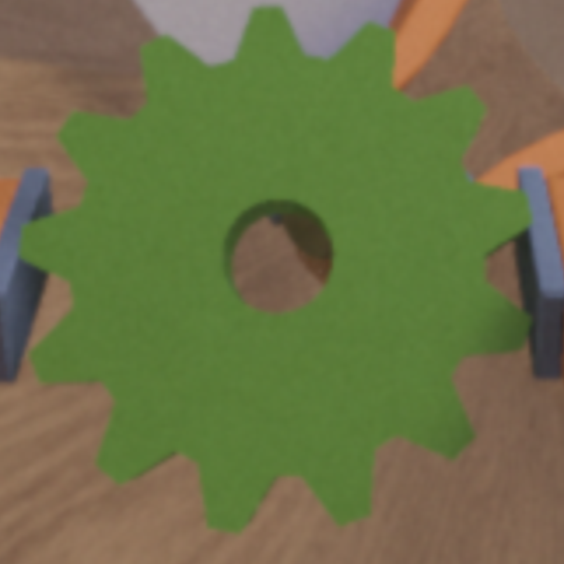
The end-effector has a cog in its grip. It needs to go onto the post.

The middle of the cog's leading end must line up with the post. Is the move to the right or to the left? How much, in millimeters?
3.8 mm right
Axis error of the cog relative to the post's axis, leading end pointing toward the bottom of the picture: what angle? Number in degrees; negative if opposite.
2
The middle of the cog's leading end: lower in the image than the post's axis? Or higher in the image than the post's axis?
Lower
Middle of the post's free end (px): (327, 212)
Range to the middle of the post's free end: 13.8 cm
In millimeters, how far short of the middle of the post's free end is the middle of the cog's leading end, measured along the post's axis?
Can't tell exactly when looking along the axis: roughly 0 to 7 mm. A side view would help.
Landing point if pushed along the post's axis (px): (287, 267)
